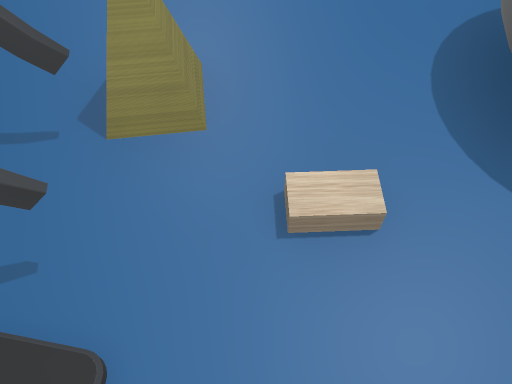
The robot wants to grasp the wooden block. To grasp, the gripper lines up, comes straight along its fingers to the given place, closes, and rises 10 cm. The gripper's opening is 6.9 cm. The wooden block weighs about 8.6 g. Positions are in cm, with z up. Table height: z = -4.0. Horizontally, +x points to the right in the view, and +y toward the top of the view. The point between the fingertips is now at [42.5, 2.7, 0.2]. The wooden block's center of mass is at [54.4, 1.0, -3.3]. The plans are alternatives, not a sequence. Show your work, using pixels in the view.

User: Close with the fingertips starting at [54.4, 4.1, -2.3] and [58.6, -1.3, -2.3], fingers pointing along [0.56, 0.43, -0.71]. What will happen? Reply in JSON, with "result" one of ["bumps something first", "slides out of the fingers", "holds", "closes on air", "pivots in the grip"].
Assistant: Open fingertips: [329, 134] and [443, 236]
Their height above the table: 1.7 cm
Way in: clear.
The fingers overlap it by 0.4 cm from their tips.
They meet a corner or a slope.
That's too steep for friction to hold.
Answer: {"result": "slides out of the fingers"}

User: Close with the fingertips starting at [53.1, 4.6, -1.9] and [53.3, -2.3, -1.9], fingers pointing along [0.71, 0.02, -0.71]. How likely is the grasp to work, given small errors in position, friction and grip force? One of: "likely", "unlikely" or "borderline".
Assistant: Open fingertips: [301, 121] and [316, 253]
Their height above the table: 2.1 cm
Way in: clear.
Between the pads: nothing. They close 0.2 cm to the side of it.
Answer: unlikely

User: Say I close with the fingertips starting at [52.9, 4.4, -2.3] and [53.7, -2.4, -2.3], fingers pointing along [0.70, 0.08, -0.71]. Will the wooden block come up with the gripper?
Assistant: Open fingertips: [297, 129] and [326, 261]
Their height above the table: 1.7 cm
Way in: clear.
The fingers overlap it by 0.4 cm from their tips.
Width at the pads: 2.3 cm
Once gripped, the pads press on it about 5° from head-on.
Weight: about 8.6 g
Center of mass: [332, 201]
The pads can hold that.
Answer: Yes.

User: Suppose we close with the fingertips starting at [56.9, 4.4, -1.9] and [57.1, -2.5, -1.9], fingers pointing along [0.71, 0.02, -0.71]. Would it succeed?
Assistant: Open fingertips: [383, 124] and [416, 258]
Their height above the table: 2.1 cm
Way in: clear.
Between the pads: nothing. They close 0.2 cm to the side of it.
Answer: No.

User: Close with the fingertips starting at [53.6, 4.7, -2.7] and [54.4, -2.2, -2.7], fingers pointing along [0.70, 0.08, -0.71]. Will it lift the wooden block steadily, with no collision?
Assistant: Open fingertips: [310, 131] and [341, 259]
Their height above the table: 1.3 cm
Way in: clear.
The fingers overlap it by 0.9 cm from their tips.
Width at the pads: 2.3 cm
Once gripped, the pads press on it about 5° from head-on.
Weight: about 8.6 g
Center of mass: [332, 201]
The pads can hold that.
Answer: Yes.

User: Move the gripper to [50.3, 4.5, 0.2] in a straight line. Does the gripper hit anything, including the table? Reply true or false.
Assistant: Path of the gripper's tip: [51, 122] to [240, 91]
Height above the table: 4.2 cm to 4.2 cm
After 1.8 cm, a finger hits the pyramid at [107, 47].
Answer: true

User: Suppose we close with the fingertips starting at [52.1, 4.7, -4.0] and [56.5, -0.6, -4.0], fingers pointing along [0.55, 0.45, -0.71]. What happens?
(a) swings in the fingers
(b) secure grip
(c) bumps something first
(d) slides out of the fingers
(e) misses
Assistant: Open fingertips: [280, 148] and [381, 240]
Their height above the table: 0.0 cm
Way in: a finger hits the table at [366, 255].
Answer: c
